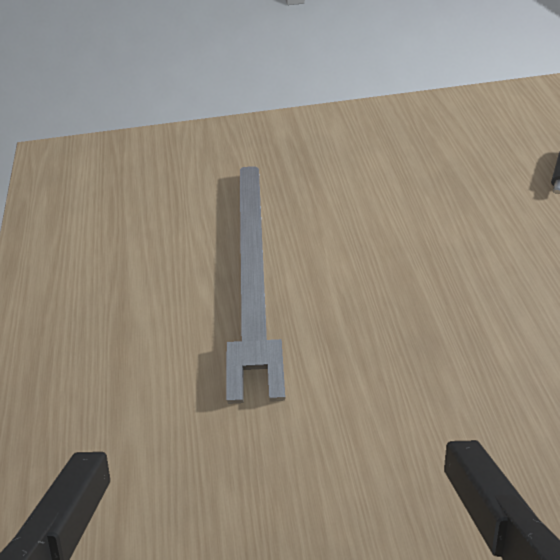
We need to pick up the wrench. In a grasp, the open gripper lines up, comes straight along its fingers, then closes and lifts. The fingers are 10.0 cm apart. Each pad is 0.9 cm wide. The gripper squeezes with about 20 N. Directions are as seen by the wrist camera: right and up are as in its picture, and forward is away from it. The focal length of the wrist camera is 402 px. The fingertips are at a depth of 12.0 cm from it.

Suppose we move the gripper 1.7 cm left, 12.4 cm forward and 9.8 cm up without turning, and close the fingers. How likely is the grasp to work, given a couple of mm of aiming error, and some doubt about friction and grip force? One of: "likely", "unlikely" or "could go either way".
unlikely

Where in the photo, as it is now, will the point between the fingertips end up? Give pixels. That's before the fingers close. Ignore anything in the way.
[251, 207]

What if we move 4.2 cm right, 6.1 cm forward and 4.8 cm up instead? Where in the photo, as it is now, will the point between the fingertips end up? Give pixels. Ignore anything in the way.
[371, 294]

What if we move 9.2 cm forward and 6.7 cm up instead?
[278, 255]

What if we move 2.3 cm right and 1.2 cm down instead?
[356, 502]
